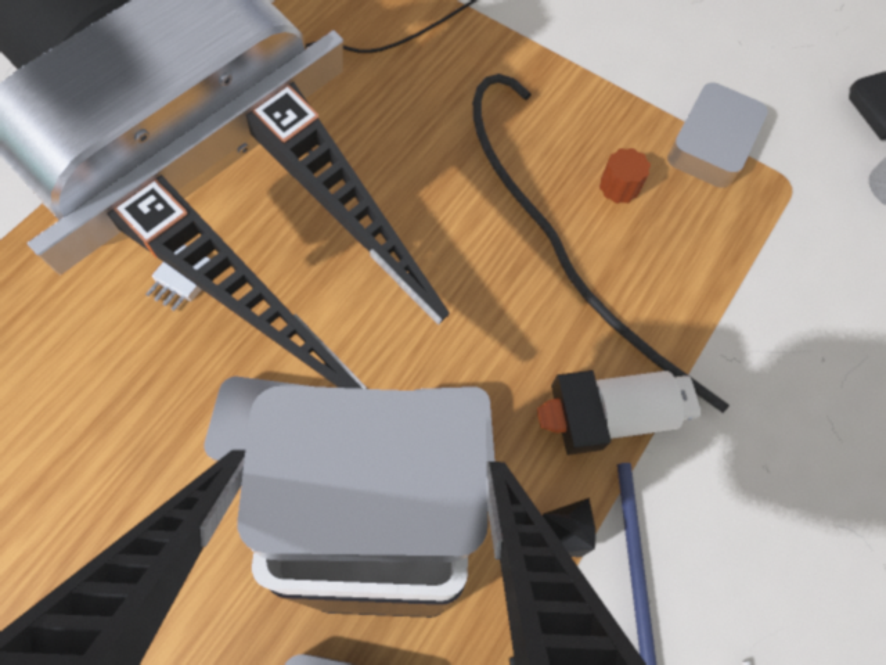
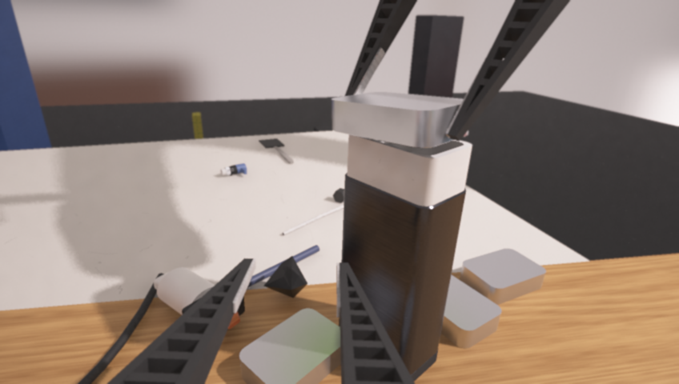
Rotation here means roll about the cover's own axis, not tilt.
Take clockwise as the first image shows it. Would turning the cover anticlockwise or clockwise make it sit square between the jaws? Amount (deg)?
2 deg clockwise
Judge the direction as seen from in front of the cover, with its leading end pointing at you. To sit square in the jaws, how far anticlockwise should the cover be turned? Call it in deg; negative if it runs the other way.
2
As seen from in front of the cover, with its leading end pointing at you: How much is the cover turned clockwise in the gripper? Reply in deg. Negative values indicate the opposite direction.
2
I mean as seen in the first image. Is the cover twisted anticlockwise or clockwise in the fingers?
Anticlockwise
